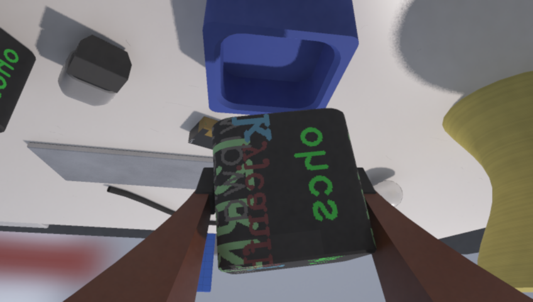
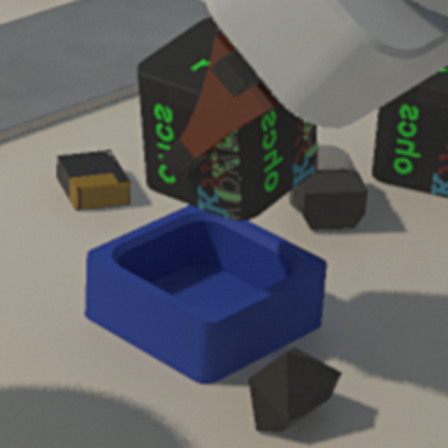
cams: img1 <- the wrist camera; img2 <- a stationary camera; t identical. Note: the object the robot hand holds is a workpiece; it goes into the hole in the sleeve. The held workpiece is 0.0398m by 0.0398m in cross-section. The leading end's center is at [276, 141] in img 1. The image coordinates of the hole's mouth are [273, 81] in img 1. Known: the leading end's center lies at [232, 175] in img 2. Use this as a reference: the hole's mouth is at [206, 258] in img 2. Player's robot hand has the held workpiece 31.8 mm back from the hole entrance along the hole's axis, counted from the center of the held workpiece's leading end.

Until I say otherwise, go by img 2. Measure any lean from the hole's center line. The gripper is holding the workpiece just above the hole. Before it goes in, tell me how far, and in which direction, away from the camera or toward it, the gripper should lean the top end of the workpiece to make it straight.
4 degrees, away from the camera
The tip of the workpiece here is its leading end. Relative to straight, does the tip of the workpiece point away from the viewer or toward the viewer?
away
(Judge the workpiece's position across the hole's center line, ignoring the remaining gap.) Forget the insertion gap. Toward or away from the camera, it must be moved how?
Away from the camera
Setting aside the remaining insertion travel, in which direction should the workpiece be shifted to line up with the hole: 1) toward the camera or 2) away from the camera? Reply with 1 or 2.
2
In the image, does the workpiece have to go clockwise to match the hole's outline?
Yes.
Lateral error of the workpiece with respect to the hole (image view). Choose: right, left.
Right
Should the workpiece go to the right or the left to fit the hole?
It should go to the left.
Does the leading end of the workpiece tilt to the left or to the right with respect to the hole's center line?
Right
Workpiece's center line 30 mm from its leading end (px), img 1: [289, 231]
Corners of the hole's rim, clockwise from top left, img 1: [219, 35], [341, 47], [311, 113], [220, 106]
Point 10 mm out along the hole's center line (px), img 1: [272, 101]
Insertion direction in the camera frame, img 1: [0.01, -0.90, 0.44]
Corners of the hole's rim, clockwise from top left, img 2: [106, 254], [204, 209], [307, 262], [208, 311]
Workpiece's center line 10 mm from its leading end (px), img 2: [230, 146]
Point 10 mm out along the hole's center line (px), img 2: [208, 229]
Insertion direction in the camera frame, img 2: [-0.02, 0.86, 0.50]
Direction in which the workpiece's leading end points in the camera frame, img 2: [0.10, 0.83, 0.56]
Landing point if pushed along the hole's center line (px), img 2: [225, 269]
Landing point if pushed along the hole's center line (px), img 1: [276, 67]
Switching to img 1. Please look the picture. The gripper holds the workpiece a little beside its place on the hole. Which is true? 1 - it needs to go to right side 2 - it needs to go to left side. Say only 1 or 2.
2
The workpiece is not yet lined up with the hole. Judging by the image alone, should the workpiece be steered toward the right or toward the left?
Toward the left
